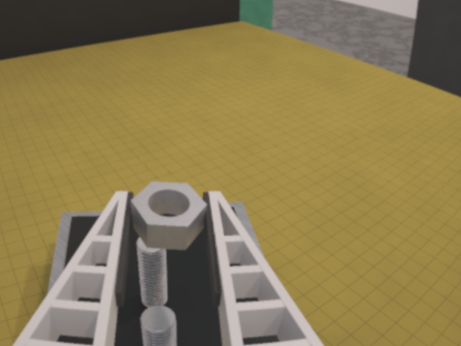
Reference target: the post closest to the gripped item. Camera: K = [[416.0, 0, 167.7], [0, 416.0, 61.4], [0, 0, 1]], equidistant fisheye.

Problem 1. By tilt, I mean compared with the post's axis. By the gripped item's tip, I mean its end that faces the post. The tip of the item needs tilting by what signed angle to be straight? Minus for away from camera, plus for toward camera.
+3°
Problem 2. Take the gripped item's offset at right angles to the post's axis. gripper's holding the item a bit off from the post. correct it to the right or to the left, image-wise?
to the left
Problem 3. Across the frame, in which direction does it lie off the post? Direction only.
right
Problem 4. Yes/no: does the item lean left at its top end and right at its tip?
no
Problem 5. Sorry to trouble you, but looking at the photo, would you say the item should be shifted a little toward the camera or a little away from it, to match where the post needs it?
toward
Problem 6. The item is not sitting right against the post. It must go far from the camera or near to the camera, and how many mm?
Near to the camera, by 10.1 mm.
